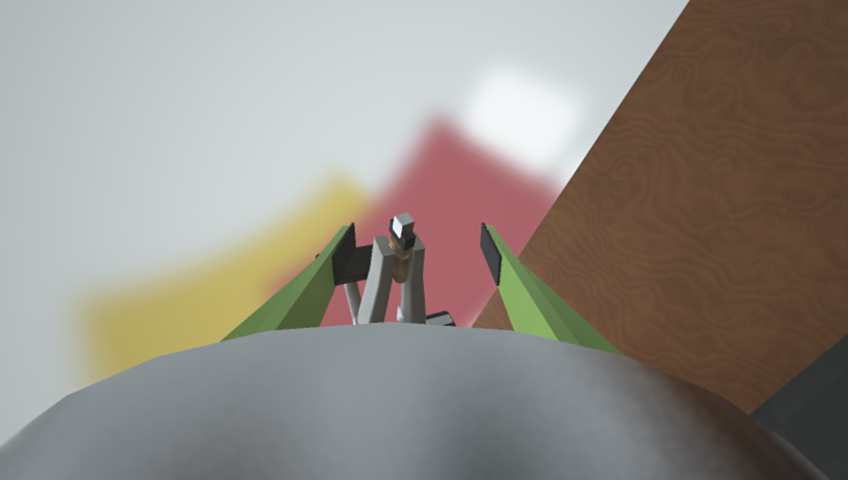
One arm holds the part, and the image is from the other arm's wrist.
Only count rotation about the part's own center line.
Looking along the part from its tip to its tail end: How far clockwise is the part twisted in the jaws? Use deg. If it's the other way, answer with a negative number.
-12
